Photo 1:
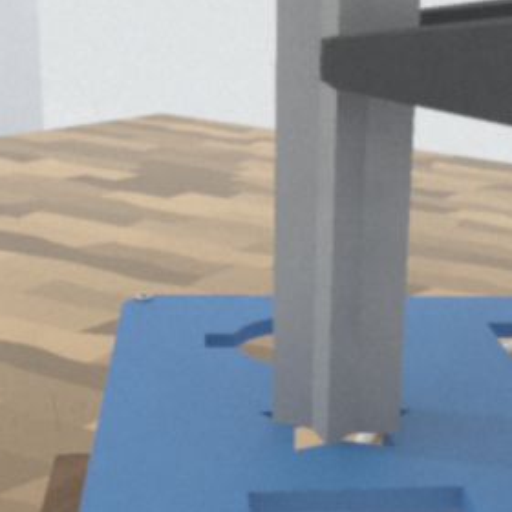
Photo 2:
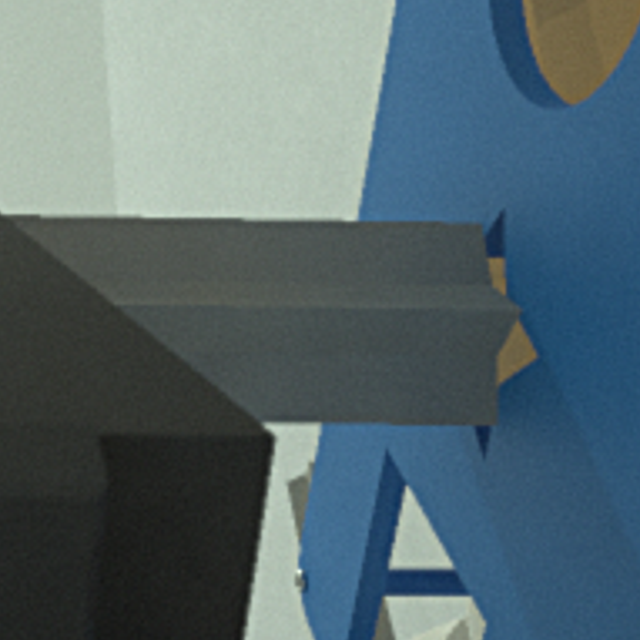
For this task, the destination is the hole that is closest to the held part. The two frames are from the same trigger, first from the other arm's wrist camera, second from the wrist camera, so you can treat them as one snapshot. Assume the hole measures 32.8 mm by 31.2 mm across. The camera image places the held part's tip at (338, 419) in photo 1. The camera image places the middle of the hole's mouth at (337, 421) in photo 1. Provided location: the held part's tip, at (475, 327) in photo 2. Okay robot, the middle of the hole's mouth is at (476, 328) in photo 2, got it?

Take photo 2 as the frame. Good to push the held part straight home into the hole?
Not yet. Roll the held part 20° clockwise, as seen from its back end. Then slide it straight in.
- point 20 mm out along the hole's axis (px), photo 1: (341, 329)
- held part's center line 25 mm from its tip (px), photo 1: (342, 304)
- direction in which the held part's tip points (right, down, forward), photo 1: [-0.06, 0.94, 0.34]
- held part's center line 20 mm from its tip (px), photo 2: (323, 325)
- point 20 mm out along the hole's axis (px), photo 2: (324, 326)
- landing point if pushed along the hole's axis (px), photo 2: (477, 327)
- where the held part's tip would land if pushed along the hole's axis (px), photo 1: (338, 420)
